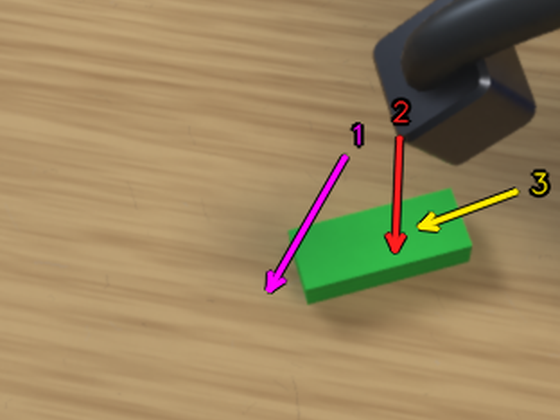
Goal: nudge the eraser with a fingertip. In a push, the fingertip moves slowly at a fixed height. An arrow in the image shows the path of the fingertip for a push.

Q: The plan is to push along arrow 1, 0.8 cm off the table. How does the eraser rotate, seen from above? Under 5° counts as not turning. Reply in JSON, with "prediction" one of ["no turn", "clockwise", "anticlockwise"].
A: {"prediction": "anticlockwise"}
